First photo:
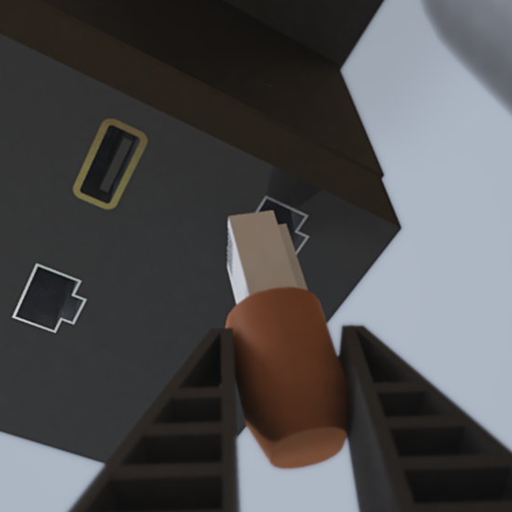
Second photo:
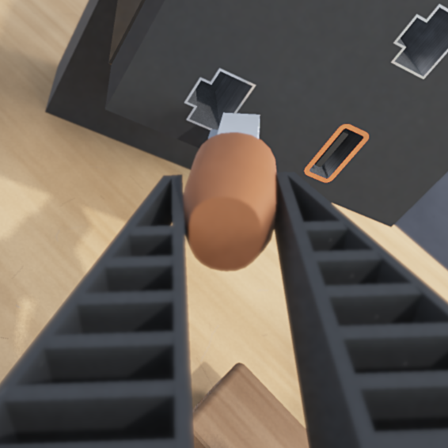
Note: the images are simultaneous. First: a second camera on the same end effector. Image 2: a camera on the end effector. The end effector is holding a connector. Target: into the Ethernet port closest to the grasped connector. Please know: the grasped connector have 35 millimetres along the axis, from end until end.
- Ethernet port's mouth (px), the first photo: (267, 236)
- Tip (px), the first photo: (249, 238)
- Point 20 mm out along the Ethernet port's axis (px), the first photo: (276, 313)
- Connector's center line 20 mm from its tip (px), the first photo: (280, 349)
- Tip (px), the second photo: (240, 143)
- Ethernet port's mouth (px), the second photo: (220, 102)
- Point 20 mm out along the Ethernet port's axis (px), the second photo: (229, 169)
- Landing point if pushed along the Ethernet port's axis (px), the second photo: (236, 120)
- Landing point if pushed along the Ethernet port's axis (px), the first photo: (247, 213)
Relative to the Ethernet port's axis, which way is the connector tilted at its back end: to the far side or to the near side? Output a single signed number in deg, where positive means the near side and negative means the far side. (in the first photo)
-17
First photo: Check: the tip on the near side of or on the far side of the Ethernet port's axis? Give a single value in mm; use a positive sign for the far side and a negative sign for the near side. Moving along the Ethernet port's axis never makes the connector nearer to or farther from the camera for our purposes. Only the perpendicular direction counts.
-4.6
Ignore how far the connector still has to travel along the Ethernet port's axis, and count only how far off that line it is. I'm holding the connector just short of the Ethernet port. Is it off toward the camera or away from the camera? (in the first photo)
It's off toward the camera.
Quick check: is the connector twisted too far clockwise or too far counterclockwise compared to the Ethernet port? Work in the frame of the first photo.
counterclockwise
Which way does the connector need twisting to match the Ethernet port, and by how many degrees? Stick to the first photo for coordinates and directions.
Clockwise, 29°
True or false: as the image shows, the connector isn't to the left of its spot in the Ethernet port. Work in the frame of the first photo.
False
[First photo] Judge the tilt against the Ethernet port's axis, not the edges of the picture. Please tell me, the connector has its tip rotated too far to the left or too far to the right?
Too far to the left.
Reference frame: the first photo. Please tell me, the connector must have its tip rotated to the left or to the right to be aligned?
To the right.
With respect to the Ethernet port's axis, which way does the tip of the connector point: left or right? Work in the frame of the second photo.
Right
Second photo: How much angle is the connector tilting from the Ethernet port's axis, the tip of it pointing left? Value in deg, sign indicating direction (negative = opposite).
-7
